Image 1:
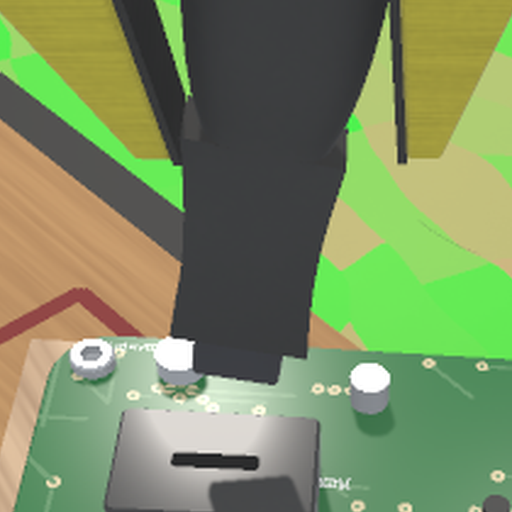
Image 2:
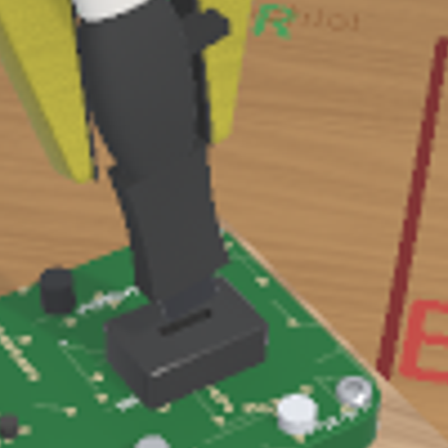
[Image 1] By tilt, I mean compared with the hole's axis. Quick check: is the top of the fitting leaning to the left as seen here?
No.
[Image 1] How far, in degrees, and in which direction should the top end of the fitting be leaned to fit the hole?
9° to the left
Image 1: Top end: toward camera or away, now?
toward
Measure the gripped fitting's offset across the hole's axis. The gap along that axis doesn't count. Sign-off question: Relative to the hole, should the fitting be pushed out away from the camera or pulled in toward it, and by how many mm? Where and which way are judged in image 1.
In toward the camera, 4.9 mm
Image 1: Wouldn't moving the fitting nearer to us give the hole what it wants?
Yes
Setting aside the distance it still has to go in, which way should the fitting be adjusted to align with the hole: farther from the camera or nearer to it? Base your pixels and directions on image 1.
Nearer
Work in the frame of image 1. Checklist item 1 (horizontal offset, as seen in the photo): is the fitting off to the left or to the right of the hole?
Right
